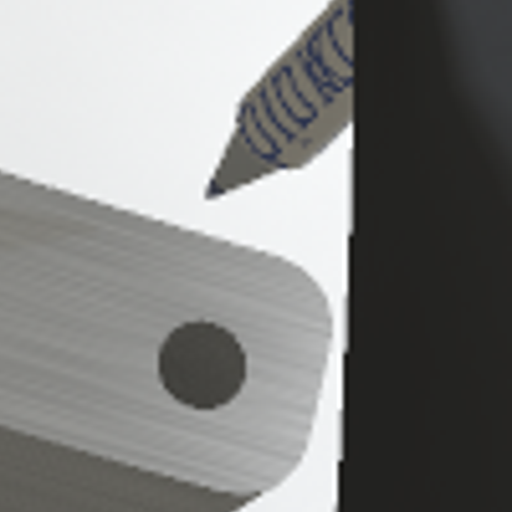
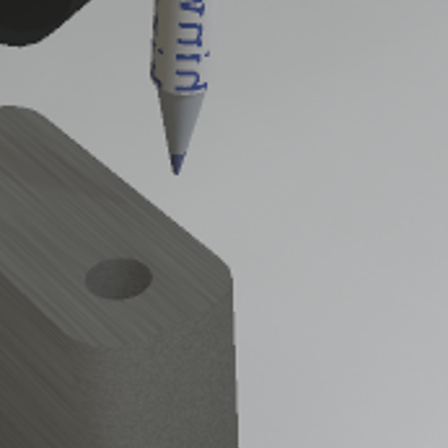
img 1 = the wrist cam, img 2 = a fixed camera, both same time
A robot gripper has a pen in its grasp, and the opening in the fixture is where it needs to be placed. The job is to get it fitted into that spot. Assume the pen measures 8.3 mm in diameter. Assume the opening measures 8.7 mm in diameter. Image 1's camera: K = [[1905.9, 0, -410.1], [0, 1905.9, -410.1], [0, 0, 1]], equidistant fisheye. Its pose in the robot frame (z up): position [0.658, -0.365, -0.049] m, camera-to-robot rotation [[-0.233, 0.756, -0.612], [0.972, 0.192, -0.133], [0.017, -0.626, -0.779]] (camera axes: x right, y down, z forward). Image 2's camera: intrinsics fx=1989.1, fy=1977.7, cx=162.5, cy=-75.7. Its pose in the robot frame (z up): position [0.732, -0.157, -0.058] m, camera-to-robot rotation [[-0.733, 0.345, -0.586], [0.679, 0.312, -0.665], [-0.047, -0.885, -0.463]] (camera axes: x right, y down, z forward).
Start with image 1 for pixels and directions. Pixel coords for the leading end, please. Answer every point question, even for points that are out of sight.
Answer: (209, 195)
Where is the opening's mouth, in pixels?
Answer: (202, 365)
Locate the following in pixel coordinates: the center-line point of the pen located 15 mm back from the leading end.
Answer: (277, 128)
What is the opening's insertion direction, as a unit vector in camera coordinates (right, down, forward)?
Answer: [-0.02, 0.63, 0.78]
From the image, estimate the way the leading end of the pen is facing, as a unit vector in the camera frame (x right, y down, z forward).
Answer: [-0.12, 0.63, 0.77]
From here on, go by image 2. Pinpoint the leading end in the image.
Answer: (176, 172)
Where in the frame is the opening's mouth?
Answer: (118, 278)
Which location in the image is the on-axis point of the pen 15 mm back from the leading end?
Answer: (182, 80)
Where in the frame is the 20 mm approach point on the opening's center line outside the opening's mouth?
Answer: (109, 150)
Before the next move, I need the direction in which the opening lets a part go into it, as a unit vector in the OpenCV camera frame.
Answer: [0.05, 0.89, 0.46]
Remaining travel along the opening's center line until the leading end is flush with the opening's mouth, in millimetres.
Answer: 8.1 mm
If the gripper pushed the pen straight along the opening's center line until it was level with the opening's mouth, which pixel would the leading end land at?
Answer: (178, 222)
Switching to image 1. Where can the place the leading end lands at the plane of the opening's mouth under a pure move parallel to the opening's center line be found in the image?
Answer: (183, 225)
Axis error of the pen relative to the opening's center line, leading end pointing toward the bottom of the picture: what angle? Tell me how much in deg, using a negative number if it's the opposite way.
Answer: 1
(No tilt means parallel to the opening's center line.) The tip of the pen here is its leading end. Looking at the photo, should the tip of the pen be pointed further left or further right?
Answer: It should be pointed further right.
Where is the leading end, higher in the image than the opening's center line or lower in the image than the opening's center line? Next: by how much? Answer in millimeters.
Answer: 14.1 mm higher
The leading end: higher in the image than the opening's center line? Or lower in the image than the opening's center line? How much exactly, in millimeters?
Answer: 14.1 mm higher
